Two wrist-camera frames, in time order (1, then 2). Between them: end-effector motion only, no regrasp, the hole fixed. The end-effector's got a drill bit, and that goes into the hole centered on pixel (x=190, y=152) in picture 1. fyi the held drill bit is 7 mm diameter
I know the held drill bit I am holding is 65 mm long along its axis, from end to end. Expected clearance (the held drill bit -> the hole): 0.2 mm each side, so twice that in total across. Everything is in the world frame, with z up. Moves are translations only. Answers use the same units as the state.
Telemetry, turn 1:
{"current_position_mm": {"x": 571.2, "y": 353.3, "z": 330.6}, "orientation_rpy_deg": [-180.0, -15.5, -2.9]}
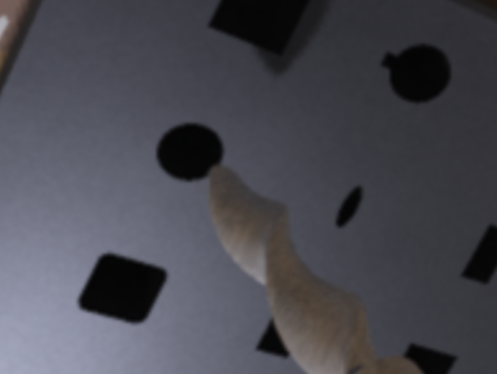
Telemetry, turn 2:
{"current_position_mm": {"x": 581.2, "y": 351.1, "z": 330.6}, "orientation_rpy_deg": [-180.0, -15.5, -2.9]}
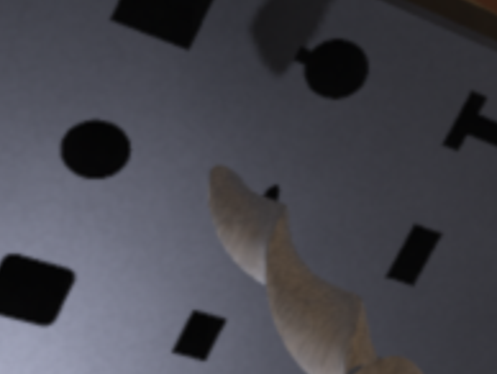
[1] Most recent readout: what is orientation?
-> [-180.0, -15.5, -2.9]
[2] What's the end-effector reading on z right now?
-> 330.6
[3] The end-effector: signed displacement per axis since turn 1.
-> {"x": 10.0, "y": -2.2, "z": 0.0}
